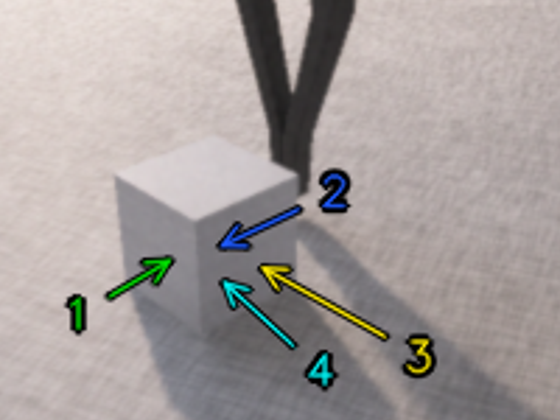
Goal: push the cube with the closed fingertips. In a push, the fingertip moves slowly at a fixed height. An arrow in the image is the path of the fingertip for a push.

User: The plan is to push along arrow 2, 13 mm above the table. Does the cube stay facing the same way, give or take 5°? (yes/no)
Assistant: yes

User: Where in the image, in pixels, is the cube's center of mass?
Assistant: (207, 230)

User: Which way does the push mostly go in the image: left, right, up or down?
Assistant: left
